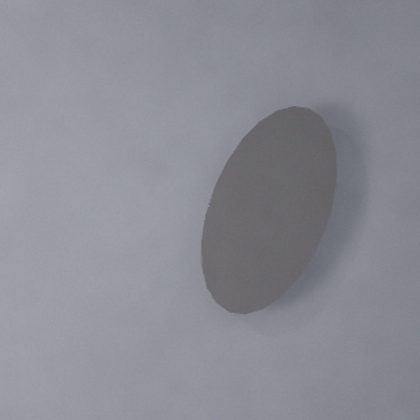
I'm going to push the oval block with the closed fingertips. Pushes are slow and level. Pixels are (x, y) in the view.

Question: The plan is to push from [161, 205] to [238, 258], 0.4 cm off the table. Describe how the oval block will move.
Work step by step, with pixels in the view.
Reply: In the view, it goes mostly right.
The center of mass is at [267, 209].
The push's line passes below the center of mass.
Pushing right, below the center of mass, turns it counterclockwise.
Answer: It slides, and turns counterclockwise by about 25° (seen from above).
